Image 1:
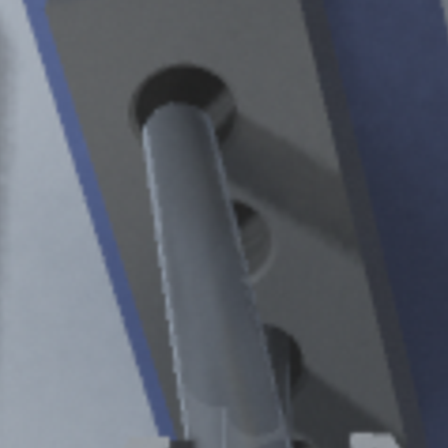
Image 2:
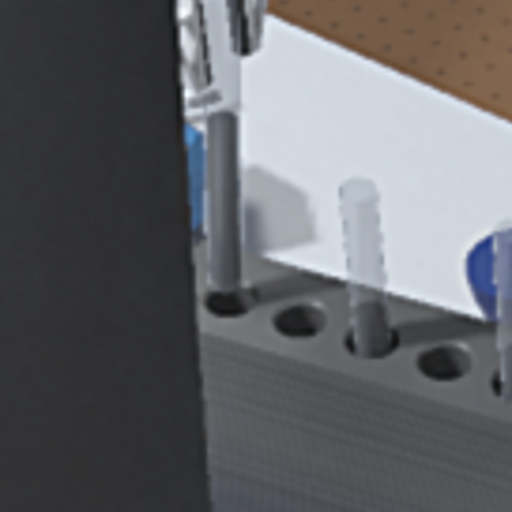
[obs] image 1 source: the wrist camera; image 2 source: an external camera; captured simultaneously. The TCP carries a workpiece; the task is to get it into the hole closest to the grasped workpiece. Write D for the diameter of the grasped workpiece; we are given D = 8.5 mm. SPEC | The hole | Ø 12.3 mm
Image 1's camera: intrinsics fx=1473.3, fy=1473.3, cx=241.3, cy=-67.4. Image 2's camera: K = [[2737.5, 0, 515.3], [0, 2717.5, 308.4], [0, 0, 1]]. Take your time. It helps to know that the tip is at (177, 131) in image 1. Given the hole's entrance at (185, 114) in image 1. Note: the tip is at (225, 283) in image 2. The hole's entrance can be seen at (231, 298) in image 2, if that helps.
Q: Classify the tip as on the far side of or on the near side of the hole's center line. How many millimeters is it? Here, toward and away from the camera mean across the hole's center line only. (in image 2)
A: 0 mm
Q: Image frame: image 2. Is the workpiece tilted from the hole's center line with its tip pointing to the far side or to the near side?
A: near side
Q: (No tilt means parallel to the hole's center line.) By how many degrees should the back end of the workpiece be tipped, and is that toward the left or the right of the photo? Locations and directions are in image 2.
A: 6°, toward the left.
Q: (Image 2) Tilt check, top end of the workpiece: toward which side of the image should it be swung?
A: Left
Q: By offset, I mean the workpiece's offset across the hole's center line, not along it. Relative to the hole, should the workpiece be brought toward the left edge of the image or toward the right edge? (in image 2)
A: It should be brought toward the right edge.
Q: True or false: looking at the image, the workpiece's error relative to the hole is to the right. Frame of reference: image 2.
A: False
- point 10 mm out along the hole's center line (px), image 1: (182, 155)
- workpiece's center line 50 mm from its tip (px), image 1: (230, 405)
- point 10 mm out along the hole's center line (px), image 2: (226, 266)
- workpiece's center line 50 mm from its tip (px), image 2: (222, 102)
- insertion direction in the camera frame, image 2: [0.04, 0.75, 0.66]
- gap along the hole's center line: 5 mm
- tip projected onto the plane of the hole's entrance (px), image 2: (227, 299)
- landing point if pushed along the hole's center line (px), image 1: (179, 111)
